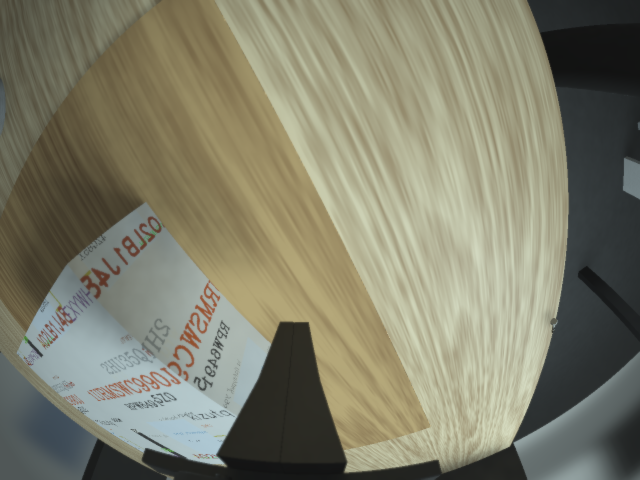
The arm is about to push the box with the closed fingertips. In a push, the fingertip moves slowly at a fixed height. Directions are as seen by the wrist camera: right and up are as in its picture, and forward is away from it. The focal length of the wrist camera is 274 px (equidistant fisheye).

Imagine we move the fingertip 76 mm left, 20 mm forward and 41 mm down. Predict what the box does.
It slides along with almost no turn.

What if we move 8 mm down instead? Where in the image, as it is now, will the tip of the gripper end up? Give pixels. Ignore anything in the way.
(295, 346)

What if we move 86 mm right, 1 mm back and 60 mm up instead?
(468, 207)

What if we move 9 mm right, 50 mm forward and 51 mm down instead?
(316, 376)

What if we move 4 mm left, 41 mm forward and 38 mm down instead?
(296, 365)

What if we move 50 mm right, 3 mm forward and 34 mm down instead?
(391, 386)

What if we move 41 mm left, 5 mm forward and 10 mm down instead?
(218, 343)

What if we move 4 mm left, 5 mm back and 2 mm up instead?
(285, 331)
